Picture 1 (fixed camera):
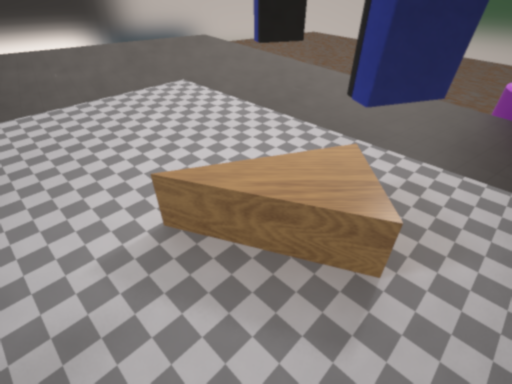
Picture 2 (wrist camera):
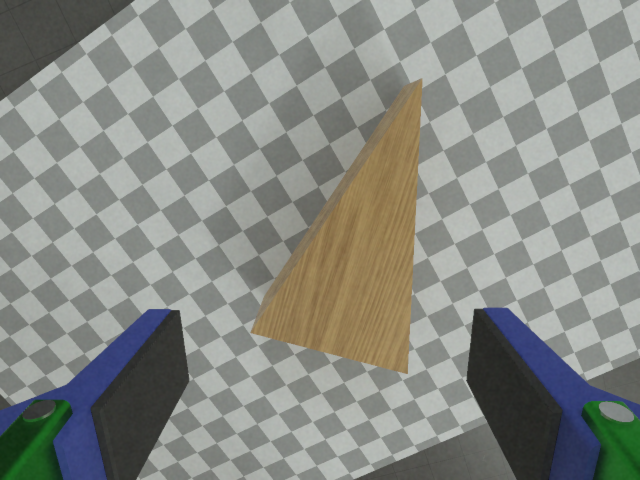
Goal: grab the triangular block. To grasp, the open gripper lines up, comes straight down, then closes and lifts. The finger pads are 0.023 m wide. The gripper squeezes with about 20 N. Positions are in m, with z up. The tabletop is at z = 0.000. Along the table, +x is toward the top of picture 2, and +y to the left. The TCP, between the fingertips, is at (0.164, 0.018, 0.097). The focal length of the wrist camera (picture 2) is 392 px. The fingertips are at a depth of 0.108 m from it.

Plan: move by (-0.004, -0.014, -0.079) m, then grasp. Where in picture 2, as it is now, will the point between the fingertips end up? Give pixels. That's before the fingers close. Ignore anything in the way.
(357, 260)

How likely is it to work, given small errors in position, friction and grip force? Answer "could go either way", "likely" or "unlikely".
could go either way

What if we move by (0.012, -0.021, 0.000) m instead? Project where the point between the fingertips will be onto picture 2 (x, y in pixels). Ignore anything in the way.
(406, 307)

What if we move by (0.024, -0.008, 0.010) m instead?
(360, 280)

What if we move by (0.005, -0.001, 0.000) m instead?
(327, 330)

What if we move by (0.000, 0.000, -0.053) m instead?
(327, 272)

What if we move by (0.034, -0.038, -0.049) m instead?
(431, 191)

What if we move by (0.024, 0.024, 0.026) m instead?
(201, 308)
